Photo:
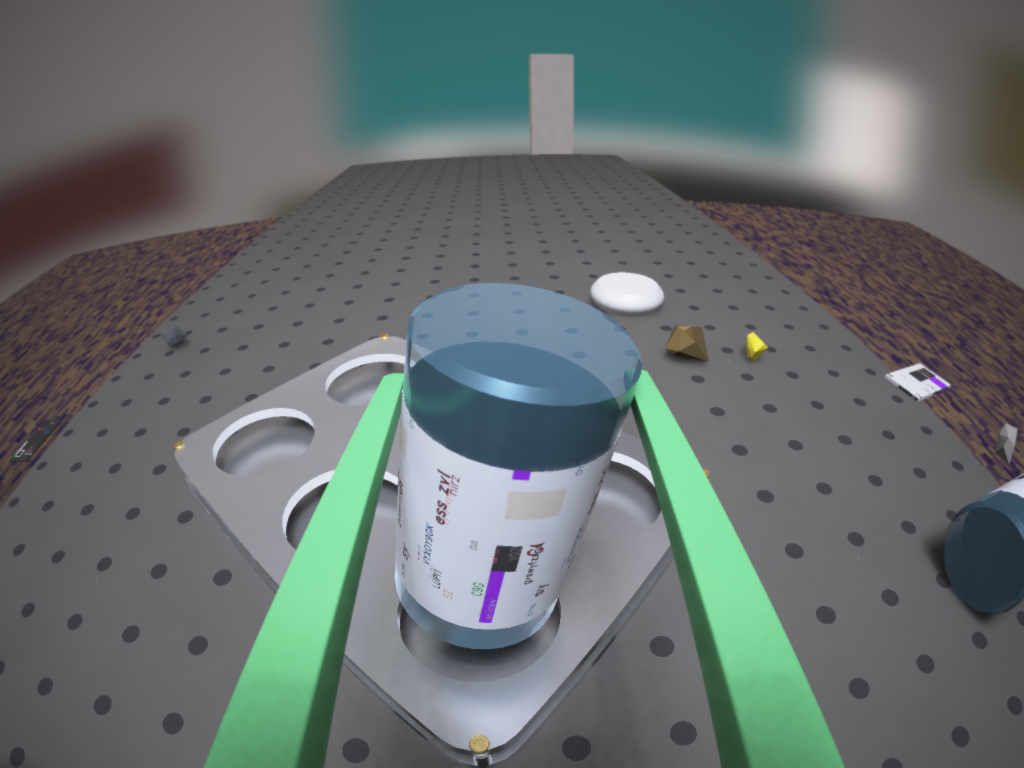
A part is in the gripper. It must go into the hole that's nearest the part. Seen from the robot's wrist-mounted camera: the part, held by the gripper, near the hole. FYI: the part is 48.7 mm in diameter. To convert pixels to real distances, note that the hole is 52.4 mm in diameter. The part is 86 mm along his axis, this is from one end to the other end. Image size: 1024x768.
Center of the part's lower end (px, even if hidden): [476, 582]
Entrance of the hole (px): [478, 609]
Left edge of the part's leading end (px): [402, 581]
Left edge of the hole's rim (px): [397, 616]
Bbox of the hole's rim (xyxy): [397, 548, 560, 681]
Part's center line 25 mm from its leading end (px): [487, 528]
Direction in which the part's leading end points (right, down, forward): [-0.16, 0.83, 0.54]
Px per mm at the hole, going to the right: 3.1
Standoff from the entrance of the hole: 14 mm
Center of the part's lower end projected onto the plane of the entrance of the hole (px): [479, 607]
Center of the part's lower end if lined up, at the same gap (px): [475, 585]
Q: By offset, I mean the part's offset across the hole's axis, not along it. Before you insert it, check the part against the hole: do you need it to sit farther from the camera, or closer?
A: Closer
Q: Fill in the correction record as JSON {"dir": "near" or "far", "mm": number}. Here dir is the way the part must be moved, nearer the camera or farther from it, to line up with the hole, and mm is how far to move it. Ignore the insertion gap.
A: {"dir": "near", "mm": 1}
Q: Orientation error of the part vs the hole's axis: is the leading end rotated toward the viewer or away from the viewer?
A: Away
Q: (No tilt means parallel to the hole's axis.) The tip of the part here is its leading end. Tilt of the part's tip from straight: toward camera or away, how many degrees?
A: Away, 2°
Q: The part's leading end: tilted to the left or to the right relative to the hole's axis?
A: Left
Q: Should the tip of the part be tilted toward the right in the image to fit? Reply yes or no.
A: yes
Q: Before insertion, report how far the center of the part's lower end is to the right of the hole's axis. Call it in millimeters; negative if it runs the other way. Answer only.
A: 0
